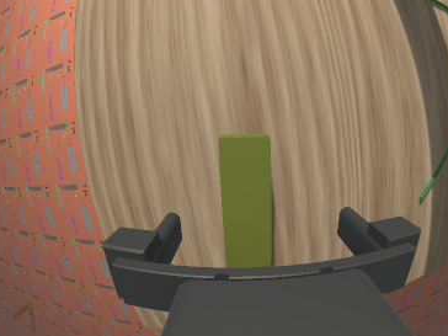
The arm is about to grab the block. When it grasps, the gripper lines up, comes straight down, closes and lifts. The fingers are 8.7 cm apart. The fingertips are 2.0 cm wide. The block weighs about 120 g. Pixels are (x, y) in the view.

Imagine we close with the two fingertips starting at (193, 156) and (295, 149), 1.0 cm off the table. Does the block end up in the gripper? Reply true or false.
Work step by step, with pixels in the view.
Way in: clear.
The fingers overlap it by 2.2 cm from their tips.
Width at the pads: 3.8 cm
Once gripped, the pads press on it head-on.
Weight: about 120 g
Center of mass: (246, 202), 4.1 cm horizontally from the middle of where it's gripped
The pads can hold that.
Answer: true
